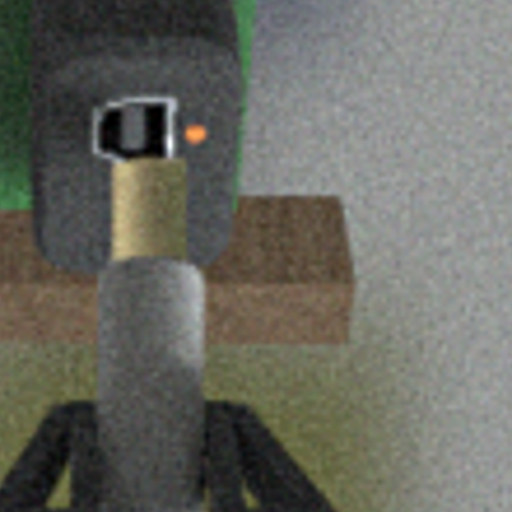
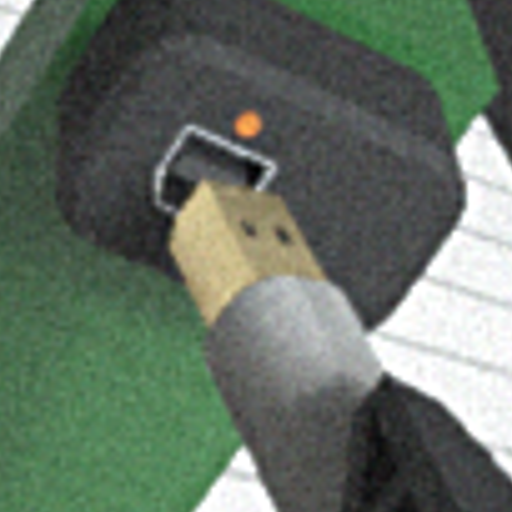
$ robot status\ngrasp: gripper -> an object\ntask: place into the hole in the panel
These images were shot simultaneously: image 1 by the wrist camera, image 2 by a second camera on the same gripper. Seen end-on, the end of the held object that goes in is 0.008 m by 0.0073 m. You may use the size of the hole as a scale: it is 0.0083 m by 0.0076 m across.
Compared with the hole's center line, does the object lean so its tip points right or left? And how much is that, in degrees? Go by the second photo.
Left, 16 degrees
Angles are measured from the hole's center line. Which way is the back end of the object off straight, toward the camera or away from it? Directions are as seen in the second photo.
Away from the camera, by 13°.
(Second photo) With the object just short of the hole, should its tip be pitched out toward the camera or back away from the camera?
Back away from the camera
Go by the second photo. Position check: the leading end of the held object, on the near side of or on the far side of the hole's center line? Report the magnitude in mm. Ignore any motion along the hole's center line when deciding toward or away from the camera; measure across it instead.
Near side, 1 mm
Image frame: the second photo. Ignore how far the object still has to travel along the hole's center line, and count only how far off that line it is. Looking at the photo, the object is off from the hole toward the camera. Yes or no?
Yes
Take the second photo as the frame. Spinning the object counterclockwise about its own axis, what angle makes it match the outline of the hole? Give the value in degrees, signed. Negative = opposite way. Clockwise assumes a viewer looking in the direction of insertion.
0
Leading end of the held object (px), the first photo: (148, 175)
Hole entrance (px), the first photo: (133, 131)
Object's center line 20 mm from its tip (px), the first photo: (149, 351)
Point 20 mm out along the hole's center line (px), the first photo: (139, 259)
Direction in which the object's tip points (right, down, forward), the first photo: [0.02, -0.90, 0.44]
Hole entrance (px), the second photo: (208, 181)
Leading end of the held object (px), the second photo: (218, 218)
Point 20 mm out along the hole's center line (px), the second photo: (223, 325)
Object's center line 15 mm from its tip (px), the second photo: (286, 351)
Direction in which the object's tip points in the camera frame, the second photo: [-0.40, -0.51, 0.76]
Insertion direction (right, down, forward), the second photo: [-0.12, -0.36, 0.92]
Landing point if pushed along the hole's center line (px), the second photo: (212, 167)
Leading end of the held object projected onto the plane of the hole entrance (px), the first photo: (146, 128)
